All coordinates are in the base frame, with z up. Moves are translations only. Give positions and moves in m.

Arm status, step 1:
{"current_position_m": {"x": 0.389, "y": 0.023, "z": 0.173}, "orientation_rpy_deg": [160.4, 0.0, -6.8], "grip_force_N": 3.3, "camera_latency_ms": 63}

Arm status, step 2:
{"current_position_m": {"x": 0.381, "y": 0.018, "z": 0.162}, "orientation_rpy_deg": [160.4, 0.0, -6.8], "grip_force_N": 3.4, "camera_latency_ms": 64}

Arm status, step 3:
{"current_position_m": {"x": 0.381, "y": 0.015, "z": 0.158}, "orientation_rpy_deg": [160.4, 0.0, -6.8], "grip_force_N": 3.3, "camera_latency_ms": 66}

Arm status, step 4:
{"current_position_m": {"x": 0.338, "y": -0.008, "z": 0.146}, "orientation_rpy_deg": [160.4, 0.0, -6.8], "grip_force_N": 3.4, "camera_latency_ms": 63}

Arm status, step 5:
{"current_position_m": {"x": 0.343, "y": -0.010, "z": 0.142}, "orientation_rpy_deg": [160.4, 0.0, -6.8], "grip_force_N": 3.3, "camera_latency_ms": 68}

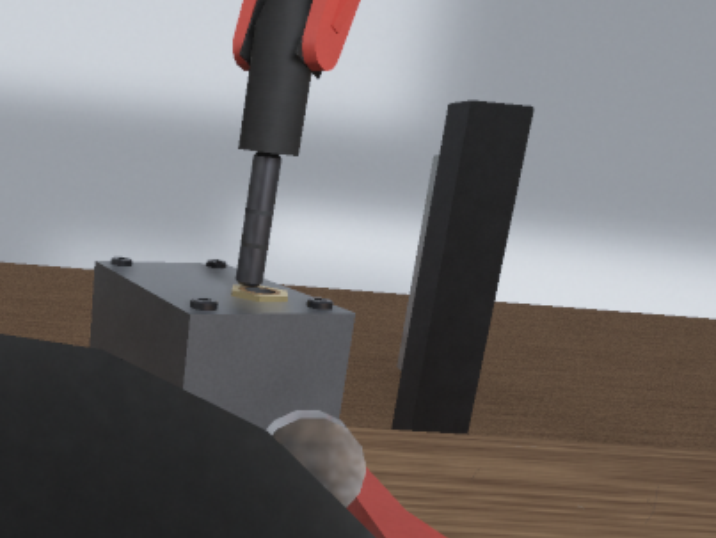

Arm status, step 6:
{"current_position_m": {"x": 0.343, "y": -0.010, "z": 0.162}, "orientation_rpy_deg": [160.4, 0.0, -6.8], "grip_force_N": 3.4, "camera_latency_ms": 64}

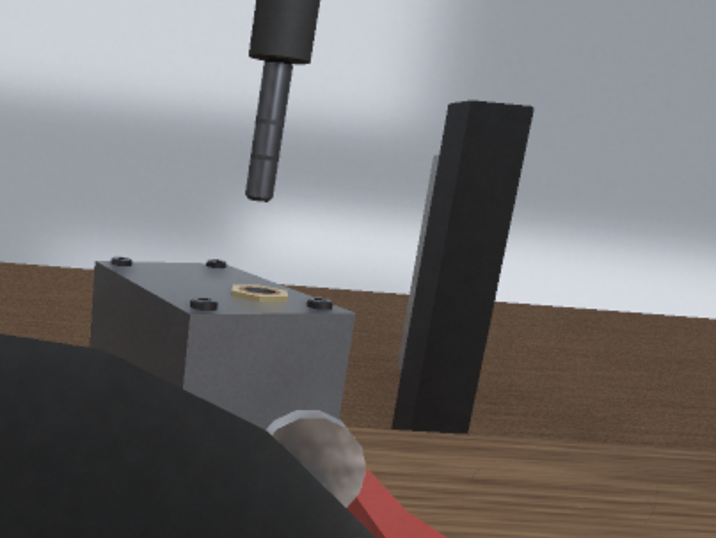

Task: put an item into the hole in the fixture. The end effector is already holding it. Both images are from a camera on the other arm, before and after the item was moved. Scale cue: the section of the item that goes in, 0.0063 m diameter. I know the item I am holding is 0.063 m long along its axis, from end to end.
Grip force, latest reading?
3.4 N

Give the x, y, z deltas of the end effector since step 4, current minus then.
{"x": 0.005, "y": -0.002, "z": 0.016}
